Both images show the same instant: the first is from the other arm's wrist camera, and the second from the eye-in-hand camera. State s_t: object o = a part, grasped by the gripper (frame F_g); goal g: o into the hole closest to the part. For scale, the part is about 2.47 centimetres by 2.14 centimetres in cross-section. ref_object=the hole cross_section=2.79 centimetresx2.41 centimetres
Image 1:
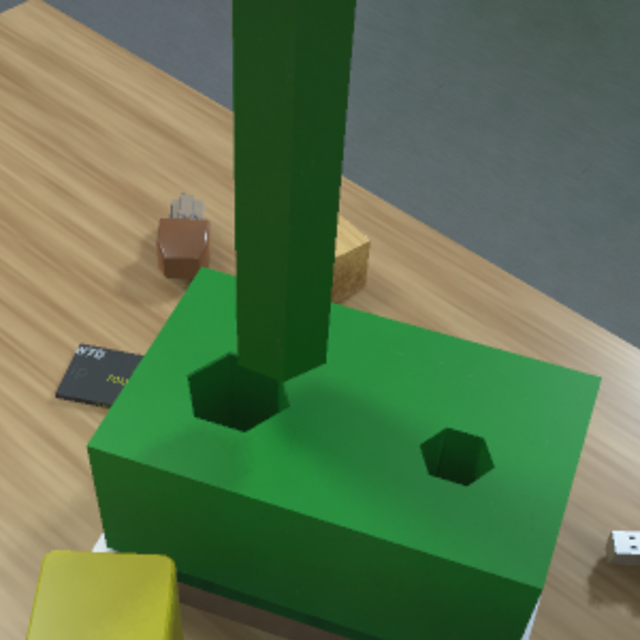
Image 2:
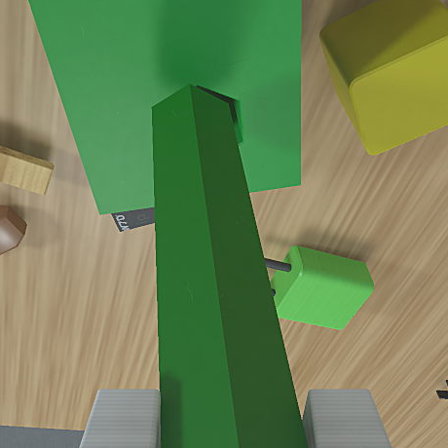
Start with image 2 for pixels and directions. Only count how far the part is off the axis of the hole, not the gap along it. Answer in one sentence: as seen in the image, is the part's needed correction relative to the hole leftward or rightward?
Its needed correction is rightward.

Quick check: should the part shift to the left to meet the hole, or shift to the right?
It should shift to the right.

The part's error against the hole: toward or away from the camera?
Toward

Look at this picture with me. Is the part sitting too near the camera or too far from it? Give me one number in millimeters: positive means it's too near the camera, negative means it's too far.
+10.1 mm

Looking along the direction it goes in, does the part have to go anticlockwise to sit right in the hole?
Yes

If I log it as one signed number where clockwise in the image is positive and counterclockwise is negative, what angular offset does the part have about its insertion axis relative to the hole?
6°

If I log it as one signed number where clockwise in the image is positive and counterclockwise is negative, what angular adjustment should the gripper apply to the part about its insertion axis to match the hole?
-6°
